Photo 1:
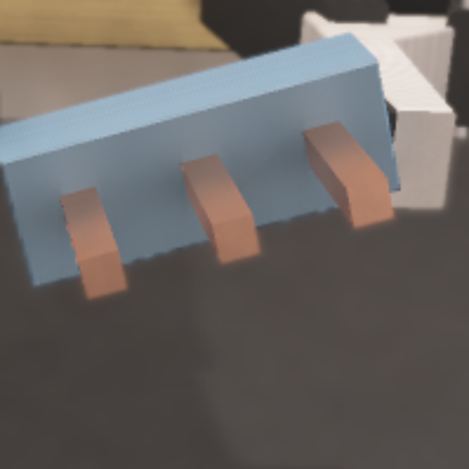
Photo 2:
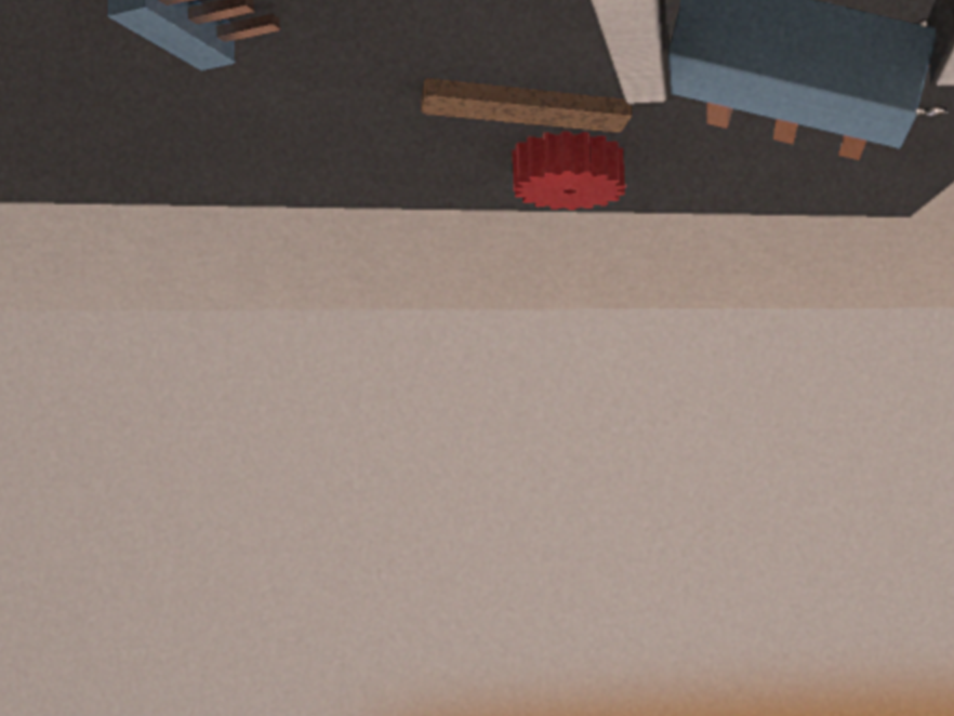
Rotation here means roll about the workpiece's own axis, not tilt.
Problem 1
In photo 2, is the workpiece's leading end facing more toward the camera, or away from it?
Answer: Away

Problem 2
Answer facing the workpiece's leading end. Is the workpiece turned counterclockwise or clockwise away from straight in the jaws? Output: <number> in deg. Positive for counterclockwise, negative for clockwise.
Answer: +16.9

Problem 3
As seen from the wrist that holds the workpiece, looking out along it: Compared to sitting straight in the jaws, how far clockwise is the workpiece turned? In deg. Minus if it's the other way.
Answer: +16.9
